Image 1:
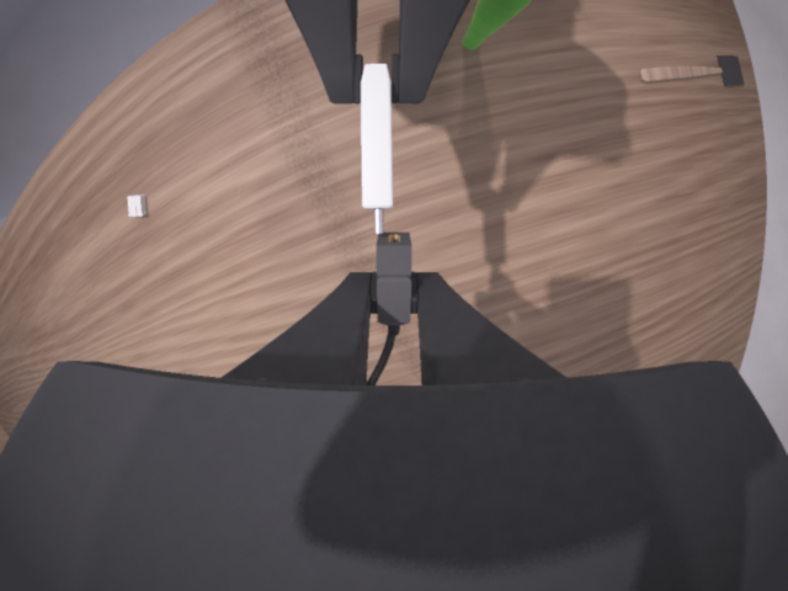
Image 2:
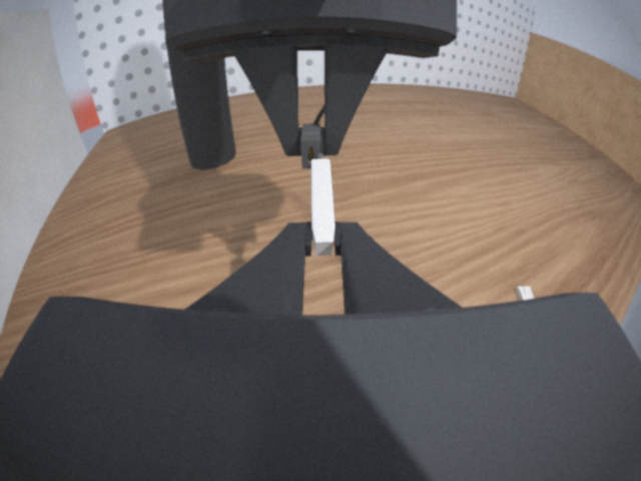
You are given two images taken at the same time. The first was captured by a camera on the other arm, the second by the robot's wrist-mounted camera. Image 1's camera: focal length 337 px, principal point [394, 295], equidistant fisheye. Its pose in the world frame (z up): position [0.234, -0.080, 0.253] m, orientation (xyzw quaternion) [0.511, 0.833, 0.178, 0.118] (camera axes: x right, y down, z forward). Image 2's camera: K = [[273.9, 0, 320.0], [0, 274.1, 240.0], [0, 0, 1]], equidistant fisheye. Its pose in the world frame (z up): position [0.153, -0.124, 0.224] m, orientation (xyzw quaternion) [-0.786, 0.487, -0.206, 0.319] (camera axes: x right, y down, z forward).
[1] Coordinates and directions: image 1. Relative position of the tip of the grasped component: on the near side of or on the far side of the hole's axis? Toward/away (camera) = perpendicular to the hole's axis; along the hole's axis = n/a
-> Far side

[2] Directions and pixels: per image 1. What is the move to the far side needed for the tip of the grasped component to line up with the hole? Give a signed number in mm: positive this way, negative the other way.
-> -2.0

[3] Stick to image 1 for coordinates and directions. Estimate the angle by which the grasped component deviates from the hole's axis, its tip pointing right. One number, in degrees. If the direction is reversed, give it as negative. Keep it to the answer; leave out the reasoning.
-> 1

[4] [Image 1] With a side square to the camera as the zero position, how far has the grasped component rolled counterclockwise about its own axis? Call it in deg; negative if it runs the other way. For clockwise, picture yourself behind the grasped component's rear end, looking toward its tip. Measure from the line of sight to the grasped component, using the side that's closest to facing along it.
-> -2

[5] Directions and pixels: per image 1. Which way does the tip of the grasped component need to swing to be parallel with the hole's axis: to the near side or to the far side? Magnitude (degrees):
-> 12° to the far side

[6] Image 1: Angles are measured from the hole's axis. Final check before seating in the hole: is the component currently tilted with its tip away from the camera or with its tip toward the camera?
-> It is tilted with its tip 12° toward the camera.
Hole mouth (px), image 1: [394, 238]
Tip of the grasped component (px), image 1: [379, 233]
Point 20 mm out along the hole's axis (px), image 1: [394, 165]
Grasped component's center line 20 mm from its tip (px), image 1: [377, 163]
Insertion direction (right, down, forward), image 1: [0.00, 0.91, 0.41]
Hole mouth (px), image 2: [311, 155]
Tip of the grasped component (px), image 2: [319, 159]
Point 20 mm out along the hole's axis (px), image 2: [310, 177]
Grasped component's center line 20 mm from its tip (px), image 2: [321, 190]
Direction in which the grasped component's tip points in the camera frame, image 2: [-0.03, -0.84, 0.54]
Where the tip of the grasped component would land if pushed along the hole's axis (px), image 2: [319, 158]
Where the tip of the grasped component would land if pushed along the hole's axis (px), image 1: [379, 236]

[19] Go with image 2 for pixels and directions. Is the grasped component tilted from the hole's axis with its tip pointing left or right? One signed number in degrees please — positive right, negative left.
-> -1
